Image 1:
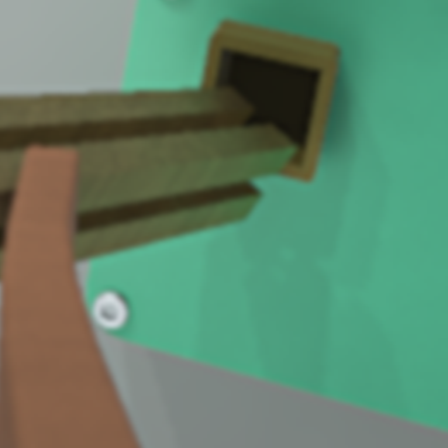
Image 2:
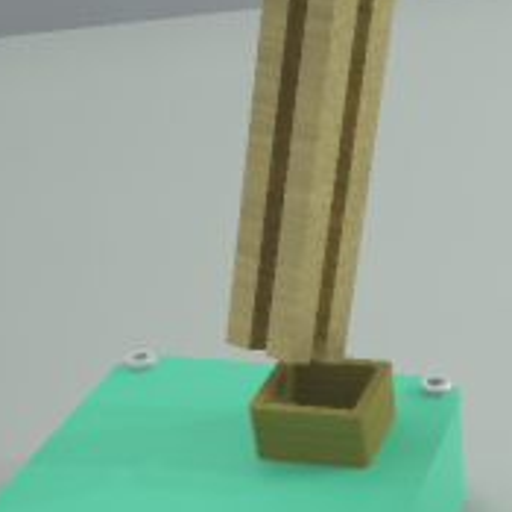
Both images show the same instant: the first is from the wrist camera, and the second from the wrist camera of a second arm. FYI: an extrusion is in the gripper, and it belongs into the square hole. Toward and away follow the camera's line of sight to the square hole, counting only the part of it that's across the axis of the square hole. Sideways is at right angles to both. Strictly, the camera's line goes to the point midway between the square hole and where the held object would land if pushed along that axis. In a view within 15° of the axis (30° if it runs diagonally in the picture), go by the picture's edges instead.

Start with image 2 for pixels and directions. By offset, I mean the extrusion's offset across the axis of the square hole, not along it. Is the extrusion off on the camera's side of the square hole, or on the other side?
the other side
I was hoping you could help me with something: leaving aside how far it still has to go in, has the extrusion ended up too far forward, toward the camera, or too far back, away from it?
back
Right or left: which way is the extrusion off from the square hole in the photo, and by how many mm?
Left, 5.8 mm
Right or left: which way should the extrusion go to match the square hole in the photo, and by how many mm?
Right, 5.8 mm
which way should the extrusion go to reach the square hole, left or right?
right
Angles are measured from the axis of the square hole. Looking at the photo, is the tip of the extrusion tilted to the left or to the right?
To the left.
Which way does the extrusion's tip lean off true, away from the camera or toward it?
Toward
